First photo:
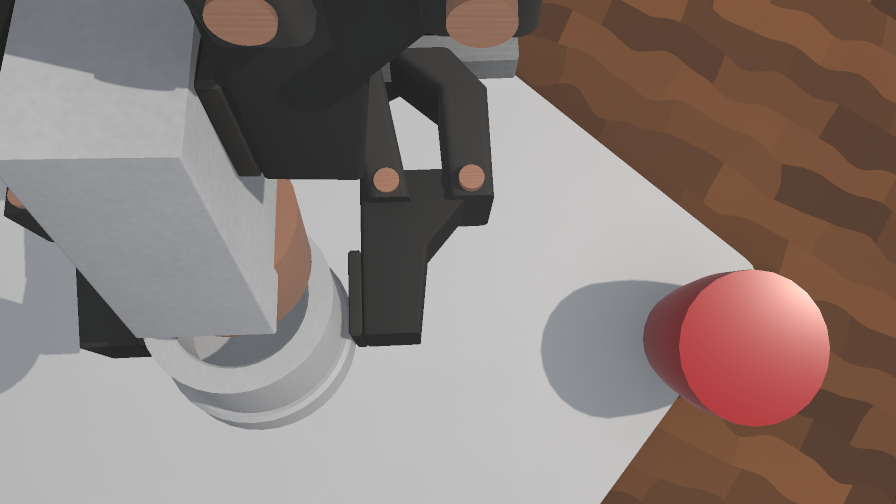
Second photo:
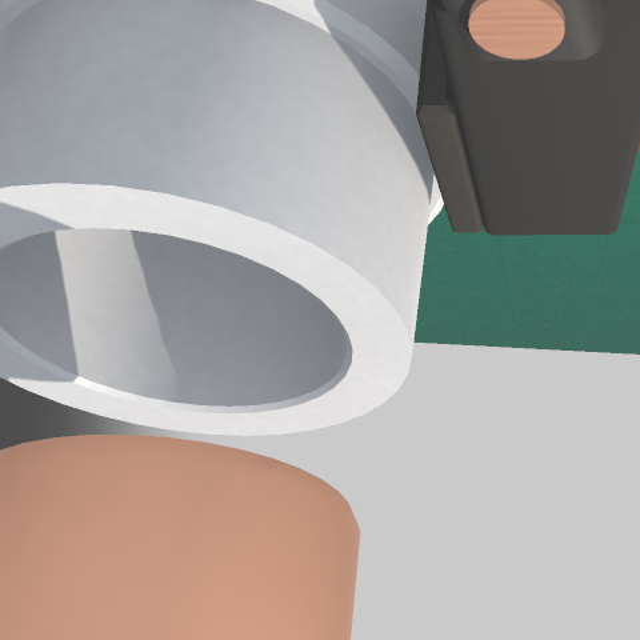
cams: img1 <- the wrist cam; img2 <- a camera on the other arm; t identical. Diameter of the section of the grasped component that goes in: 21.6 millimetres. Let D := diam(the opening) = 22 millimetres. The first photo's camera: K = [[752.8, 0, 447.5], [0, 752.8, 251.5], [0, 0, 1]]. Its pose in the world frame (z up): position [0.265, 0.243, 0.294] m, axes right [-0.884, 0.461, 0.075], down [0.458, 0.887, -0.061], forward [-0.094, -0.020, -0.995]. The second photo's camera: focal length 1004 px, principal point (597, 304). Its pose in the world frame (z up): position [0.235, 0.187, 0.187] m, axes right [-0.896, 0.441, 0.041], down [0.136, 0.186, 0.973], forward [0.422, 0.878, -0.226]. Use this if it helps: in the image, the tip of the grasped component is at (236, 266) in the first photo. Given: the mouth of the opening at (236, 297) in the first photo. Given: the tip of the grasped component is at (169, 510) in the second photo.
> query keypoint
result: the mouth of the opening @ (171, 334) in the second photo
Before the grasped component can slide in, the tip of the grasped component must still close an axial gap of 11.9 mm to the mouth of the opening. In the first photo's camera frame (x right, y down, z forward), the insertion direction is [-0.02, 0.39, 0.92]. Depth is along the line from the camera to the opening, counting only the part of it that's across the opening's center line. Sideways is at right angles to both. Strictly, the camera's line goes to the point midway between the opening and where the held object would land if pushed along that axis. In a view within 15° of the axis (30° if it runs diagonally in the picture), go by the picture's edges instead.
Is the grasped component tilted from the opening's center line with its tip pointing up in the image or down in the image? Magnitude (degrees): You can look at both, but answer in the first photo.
0°
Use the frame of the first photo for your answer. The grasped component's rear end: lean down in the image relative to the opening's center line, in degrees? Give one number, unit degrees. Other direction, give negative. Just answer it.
0
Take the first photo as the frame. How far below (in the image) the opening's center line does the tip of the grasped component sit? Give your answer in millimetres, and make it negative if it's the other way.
-0.6
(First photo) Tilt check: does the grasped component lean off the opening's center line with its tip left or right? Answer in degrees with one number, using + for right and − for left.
-2
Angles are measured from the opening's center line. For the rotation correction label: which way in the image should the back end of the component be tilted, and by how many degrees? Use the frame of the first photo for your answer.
Left, 2°
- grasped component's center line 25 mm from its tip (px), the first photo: (193, 186)
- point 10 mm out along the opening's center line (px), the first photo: (220, 275)
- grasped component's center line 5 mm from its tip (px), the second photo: (152, 597)
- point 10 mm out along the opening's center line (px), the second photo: (131, 481)
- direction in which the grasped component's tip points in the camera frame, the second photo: [-0.04, -0.85, 0.53]
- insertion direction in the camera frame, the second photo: [0.01, -0.84, 0.54]
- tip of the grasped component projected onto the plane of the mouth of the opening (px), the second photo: (213, 331)
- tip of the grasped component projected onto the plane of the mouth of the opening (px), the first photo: (255, 294)
